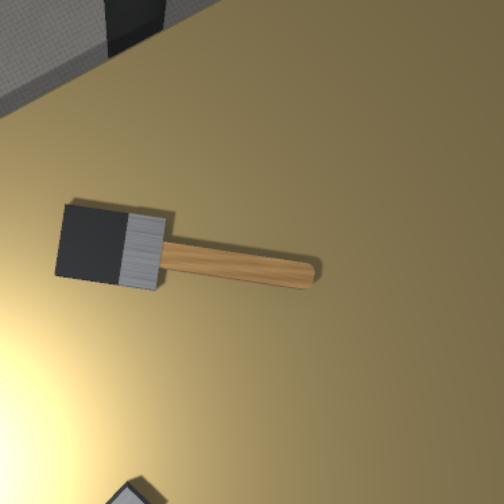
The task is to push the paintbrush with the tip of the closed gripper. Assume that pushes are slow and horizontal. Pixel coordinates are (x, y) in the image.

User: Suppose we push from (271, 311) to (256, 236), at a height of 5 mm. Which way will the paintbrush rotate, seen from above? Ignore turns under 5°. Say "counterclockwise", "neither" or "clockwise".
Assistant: counterclockwise
